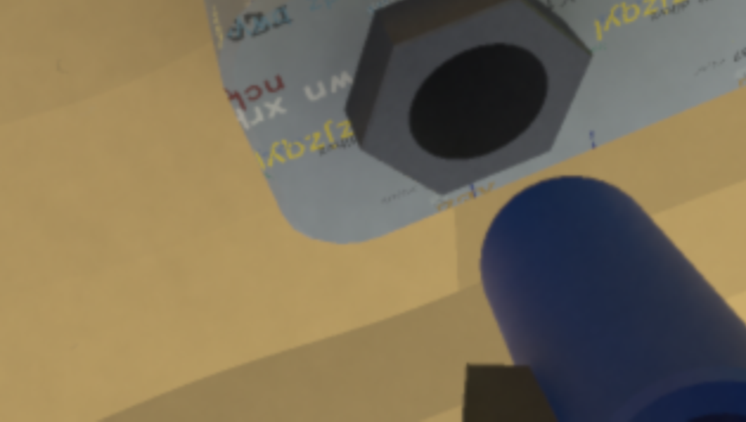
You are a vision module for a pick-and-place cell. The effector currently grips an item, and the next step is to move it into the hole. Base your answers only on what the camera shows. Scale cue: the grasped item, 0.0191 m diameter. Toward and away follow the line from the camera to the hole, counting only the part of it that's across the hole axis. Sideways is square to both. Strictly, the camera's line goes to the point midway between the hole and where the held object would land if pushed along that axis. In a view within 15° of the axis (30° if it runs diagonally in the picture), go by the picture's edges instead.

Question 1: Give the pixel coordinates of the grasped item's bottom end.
(570, 263)
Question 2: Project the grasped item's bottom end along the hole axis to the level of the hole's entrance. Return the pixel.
(477, 111)
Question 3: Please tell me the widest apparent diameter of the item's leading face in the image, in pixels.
182 px
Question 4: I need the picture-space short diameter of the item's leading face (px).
174 px
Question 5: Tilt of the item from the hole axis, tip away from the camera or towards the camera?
Away
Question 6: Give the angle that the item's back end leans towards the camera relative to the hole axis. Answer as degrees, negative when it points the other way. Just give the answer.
26
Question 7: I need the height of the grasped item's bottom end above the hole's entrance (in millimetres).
22.7 mm
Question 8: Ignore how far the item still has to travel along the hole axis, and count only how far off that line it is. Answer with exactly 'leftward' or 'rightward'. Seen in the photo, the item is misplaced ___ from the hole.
leftward
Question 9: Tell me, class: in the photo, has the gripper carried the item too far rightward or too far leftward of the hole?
It has carried it too far leftward.
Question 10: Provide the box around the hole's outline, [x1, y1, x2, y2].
[408, 43, 548, 159]
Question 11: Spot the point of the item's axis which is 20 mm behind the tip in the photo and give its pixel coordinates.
(658, 404)
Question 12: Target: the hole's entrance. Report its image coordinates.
(479, 103)
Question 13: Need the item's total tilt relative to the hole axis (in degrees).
26°
